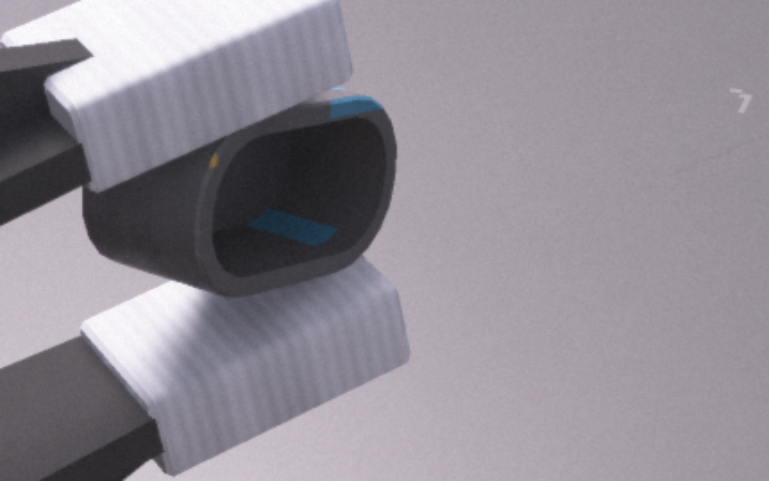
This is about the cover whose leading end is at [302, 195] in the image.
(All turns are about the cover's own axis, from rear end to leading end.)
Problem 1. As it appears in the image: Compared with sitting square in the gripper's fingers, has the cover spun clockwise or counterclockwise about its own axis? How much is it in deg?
clockwise, 26°
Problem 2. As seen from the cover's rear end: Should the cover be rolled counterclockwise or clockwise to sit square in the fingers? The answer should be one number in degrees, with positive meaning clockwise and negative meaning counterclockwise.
26
